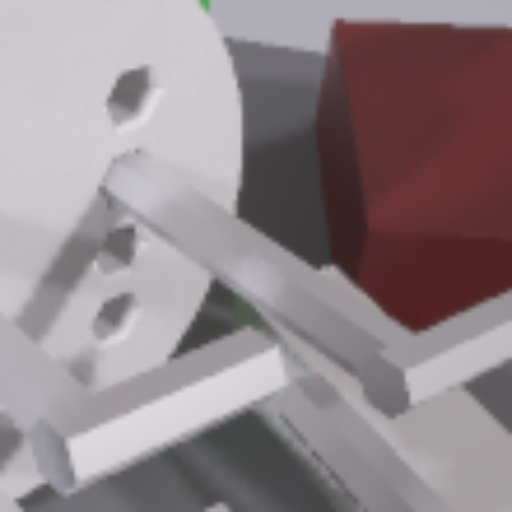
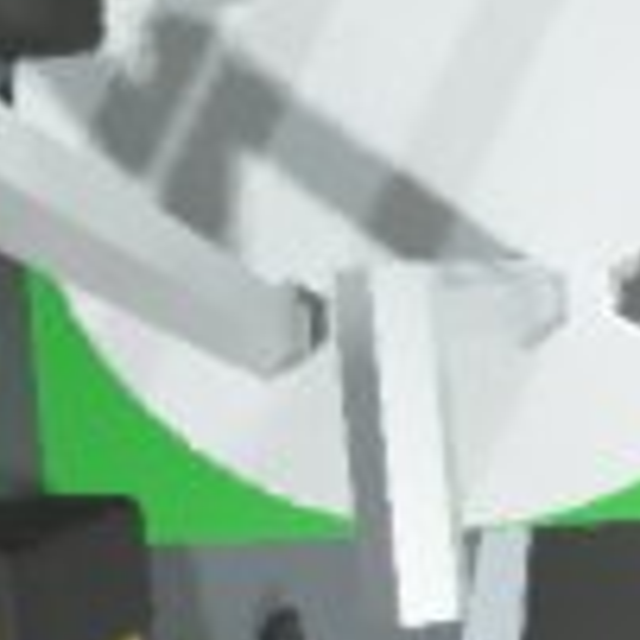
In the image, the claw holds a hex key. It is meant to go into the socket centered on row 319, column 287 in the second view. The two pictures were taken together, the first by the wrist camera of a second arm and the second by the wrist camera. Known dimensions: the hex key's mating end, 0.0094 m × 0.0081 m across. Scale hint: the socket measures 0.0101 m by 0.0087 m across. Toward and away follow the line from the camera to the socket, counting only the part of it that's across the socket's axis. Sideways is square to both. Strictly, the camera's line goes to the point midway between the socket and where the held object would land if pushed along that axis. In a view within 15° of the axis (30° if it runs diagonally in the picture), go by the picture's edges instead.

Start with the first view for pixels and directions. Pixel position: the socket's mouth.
[115, 320]

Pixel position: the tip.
[300, 395]

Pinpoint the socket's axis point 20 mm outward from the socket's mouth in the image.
[189, 380]

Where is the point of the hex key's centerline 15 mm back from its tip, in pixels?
[357, 457]

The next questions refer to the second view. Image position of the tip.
[270, 335]

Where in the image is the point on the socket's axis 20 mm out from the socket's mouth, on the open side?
[230, 326]

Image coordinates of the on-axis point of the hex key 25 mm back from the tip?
[179, 283]

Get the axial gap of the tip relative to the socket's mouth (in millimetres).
43

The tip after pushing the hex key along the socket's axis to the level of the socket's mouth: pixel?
[385, 319]

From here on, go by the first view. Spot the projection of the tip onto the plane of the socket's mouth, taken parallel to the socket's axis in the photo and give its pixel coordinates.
[124, 262]

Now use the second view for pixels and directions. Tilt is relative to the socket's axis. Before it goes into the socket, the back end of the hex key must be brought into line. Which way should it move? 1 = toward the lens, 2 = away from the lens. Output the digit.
2

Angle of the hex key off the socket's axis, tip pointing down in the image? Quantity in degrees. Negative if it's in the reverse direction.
12.4

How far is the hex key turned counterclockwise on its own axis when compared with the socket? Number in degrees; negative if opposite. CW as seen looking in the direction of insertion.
-0.8

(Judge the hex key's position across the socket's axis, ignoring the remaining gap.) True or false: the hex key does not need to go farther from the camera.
False

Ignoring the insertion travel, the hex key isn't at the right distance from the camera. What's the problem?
It's too close to the camera.
